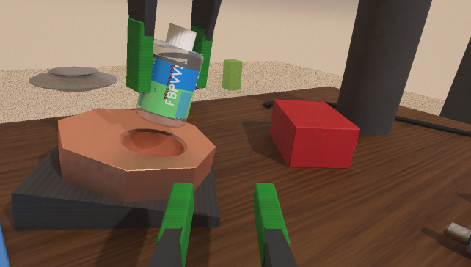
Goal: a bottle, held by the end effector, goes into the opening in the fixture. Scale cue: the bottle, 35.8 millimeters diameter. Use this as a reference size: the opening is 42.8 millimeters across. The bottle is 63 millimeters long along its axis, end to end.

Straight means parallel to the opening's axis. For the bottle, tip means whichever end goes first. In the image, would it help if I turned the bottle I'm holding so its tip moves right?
Yes
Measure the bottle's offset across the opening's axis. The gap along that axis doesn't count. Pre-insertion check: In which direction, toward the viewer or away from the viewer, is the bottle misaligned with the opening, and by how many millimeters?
Away from the viewer, 9.3 mm
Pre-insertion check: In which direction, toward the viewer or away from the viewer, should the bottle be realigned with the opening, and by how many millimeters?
Toward the viewer, 9.3 mm
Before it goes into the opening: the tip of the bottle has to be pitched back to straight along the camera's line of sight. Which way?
Away from the lens
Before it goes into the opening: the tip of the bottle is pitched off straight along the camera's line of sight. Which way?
Toward the lens
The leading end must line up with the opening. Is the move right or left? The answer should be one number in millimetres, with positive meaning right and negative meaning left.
-2.1
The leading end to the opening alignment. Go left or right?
Left
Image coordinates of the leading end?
[160, 119]
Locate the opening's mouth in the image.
[154, 141]
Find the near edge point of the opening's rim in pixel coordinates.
[152, 154]
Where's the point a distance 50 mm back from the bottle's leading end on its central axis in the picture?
[178, 48]
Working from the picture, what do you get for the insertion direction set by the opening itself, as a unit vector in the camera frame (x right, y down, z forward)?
[-0.23, 0.88, 0.42]
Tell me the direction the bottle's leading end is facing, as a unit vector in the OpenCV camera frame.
[-0.31, 0.89, 0.32]
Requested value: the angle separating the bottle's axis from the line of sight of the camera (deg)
75°
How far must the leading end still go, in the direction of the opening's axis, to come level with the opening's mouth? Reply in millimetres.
13.7 mm
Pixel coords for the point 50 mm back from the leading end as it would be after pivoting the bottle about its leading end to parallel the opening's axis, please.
[170, 46]
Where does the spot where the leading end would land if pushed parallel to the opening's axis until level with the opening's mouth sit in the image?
[158, 137]
